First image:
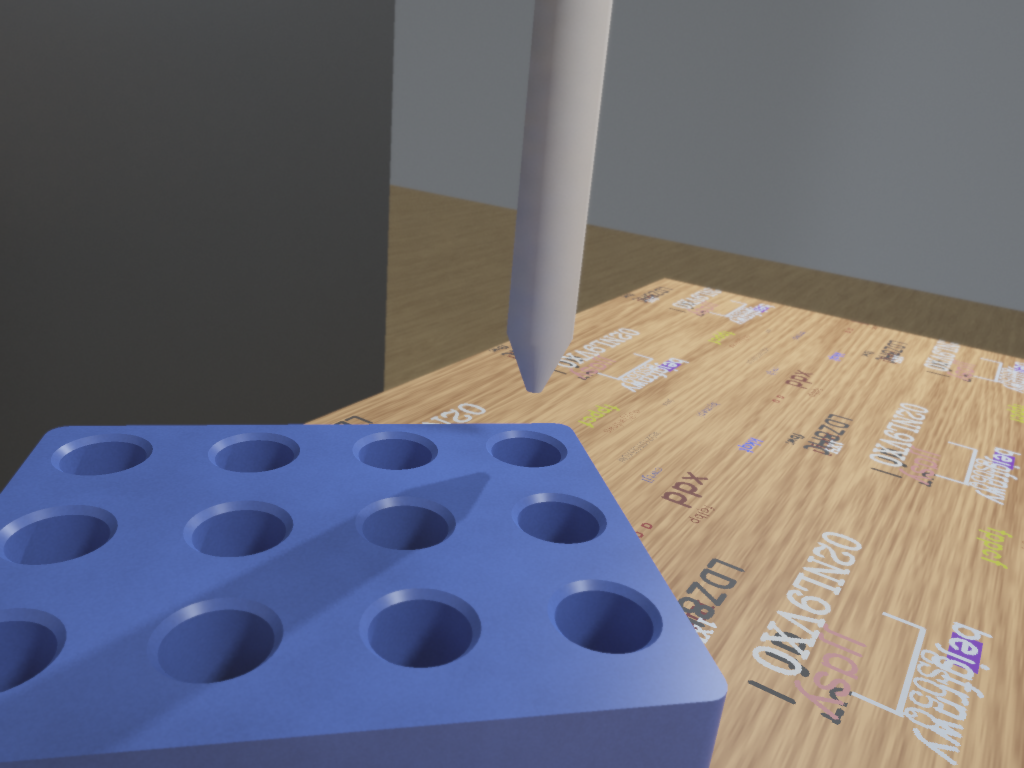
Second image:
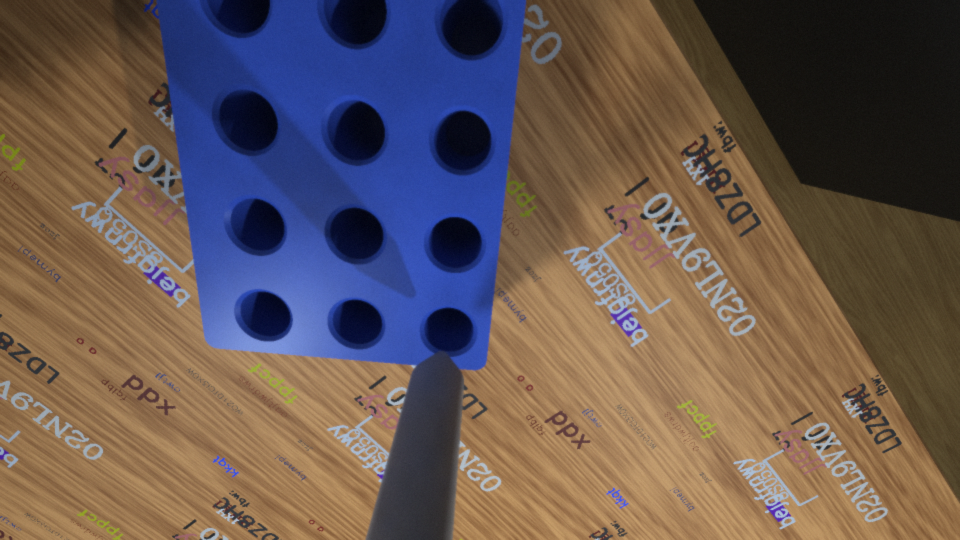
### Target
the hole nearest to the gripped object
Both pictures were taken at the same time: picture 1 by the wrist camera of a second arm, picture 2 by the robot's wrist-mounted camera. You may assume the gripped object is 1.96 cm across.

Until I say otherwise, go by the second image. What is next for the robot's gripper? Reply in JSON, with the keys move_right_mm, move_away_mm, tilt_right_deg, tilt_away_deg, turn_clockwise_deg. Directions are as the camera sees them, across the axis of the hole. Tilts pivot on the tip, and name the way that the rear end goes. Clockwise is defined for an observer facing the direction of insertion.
{"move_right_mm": 1.1, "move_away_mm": -0.2, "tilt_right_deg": 0, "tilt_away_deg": 0, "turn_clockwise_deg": 0}
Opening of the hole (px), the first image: [526, 448]
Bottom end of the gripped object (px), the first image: [534, 389]
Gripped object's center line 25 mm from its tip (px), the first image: [542, 310]
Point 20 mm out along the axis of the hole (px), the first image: [532, 389]
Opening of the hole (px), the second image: [448, 332]
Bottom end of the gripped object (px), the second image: [441, 356]
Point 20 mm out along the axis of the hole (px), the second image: [444, 355]
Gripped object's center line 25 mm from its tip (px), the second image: [435, 394]
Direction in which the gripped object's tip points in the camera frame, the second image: [0.01, -0.34, 0.94]
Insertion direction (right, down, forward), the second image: [0.01, -0.34, 0.94]
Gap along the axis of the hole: 20.2 mm
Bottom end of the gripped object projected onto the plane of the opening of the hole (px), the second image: [446, 332]
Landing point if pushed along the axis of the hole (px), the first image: [527, 449]
